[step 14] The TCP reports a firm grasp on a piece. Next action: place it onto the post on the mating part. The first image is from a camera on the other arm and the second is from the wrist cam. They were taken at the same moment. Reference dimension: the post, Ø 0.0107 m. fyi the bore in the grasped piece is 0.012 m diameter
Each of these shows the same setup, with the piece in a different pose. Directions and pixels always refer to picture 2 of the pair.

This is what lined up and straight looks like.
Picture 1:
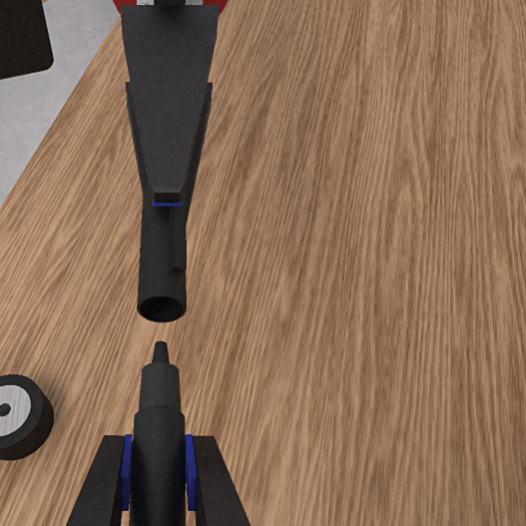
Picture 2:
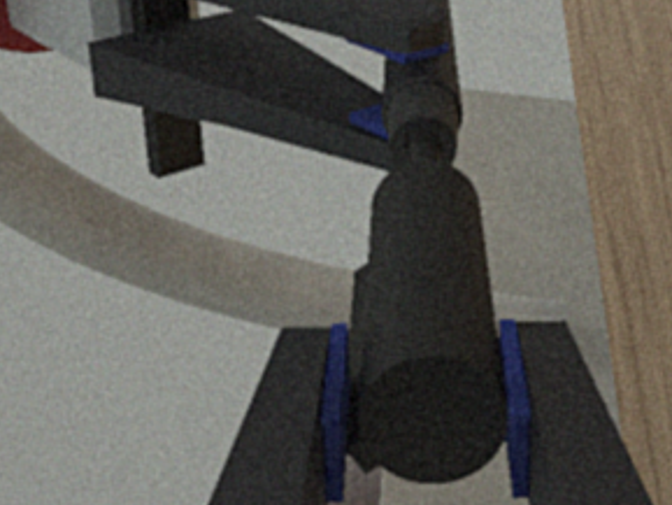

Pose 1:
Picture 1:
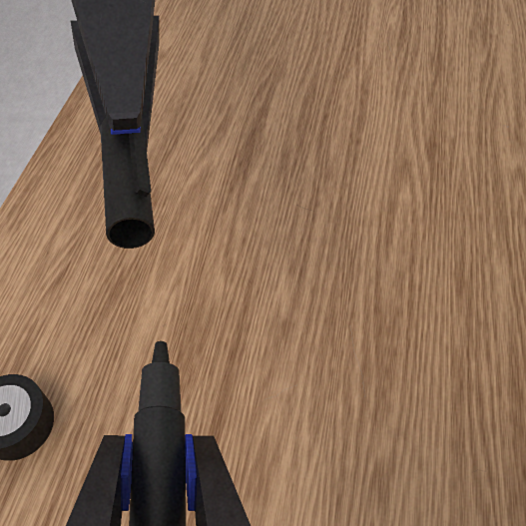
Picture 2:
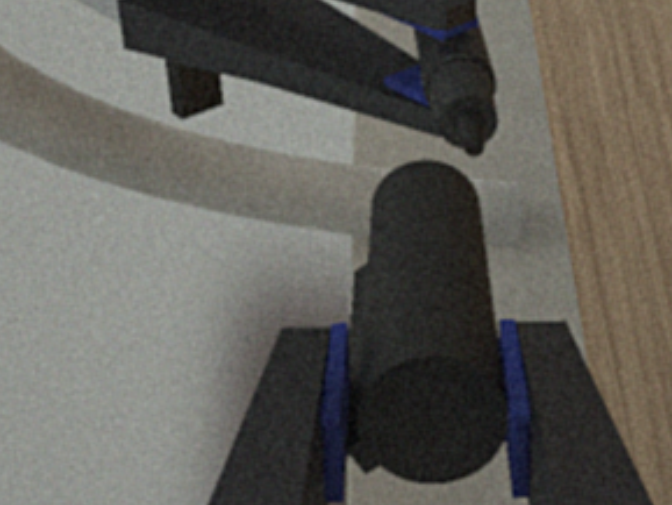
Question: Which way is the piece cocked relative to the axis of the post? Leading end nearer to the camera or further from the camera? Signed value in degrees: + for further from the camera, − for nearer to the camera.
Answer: 7
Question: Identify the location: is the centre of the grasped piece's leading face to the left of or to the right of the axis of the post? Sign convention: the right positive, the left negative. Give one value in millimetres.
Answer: -8.1
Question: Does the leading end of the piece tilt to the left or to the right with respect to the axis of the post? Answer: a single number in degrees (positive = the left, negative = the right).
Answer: -2
